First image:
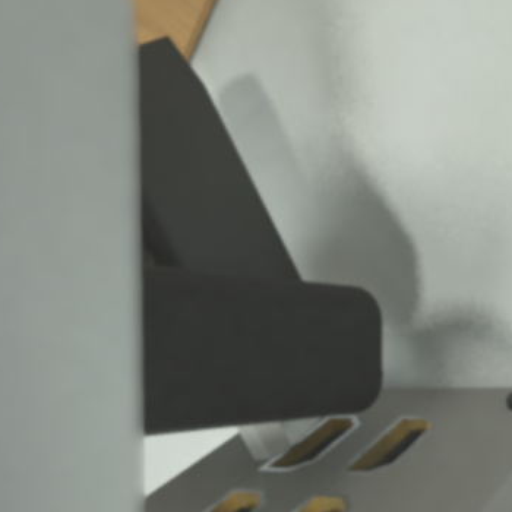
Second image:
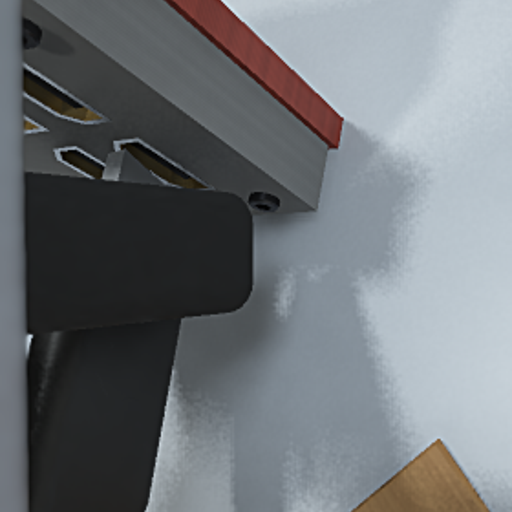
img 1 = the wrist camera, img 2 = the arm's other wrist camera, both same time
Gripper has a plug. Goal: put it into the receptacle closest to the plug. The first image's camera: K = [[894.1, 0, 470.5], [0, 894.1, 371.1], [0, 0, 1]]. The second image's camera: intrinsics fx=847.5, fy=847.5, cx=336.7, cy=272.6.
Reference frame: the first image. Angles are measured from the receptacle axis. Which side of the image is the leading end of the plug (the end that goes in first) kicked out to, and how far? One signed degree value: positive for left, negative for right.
-13°
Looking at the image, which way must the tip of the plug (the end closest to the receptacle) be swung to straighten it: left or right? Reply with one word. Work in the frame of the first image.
left
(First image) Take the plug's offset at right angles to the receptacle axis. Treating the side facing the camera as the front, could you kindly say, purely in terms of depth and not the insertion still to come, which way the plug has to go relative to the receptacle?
Toward the back
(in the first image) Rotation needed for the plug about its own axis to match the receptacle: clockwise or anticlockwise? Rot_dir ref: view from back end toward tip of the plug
Anticlockwise
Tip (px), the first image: [301, 427]
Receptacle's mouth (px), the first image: [317, 442]
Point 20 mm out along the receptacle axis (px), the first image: [279, 291]
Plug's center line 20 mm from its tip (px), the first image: [225, 284]
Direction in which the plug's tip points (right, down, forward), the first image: [0.38, 0.85, 0.36]
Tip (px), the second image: [144, 180]
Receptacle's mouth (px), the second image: [160, 167]
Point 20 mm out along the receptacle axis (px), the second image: [127, 307]
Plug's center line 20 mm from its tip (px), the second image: [115, 315]
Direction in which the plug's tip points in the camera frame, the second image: [0.07, -0.88, 0.48]
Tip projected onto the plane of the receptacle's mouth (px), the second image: [149, 160]
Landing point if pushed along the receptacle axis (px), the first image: [307, 449]
